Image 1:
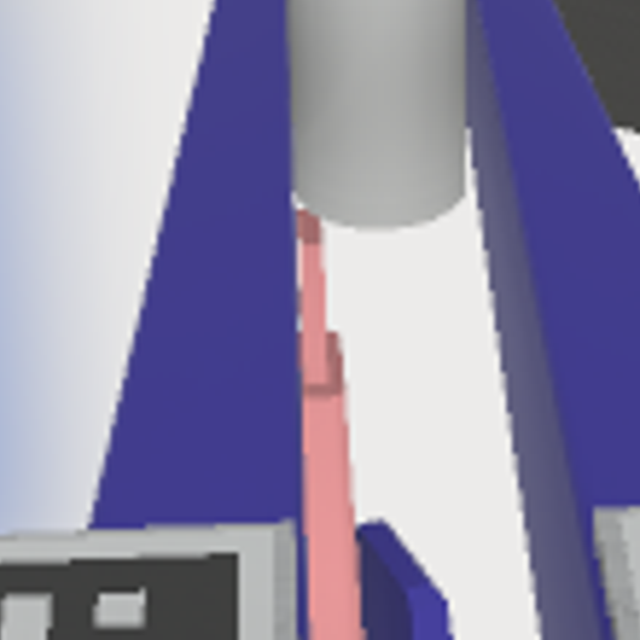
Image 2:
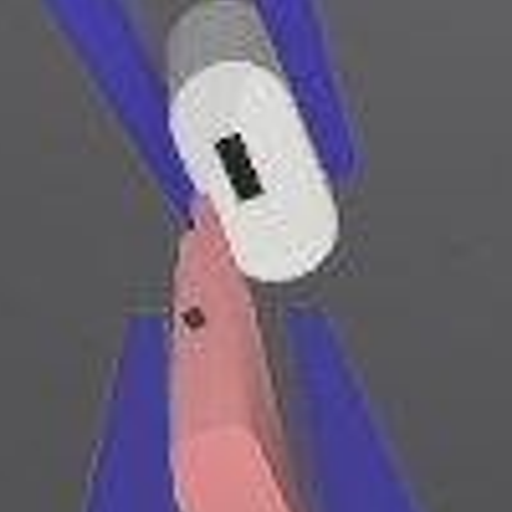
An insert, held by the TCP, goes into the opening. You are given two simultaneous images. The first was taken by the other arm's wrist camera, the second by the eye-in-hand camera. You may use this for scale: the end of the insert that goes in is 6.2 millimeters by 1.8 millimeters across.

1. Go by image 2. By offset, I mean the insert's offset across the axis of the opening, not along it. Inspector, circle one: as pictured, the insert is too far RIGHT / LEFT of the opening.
Left

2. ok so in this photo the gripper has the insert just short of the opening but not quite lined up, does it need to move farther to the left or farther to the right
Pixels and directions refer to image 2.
farther to the right

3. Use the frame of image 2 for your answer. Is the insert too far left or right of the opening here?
left

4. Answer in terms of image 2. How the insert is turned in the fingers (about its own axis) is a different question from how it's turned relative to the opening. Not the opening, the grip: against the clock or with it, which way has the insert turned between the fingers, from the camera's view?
against

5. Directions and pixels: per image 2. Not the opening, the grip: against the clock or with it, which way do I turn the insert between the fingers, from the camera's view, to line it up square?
with

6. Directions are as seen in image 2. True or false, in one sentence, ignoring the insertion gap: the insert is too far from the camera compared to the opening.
True, it is too far from the camera.

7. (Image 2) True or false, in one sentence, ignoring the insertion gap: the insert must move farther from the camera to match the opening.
False, it must not move farther from the camera.

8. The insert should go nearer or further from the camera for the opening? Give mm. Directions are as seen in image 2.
Nearer, 3 mm.
